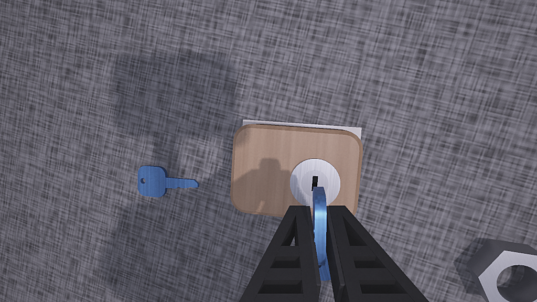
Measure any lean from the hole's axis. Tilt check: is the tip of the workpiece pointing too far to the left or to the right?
left

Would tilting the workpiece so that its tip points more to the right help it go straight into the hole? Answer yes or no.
yes

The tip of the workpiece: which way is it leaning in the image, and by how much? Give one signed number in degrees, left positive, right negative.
2.4°
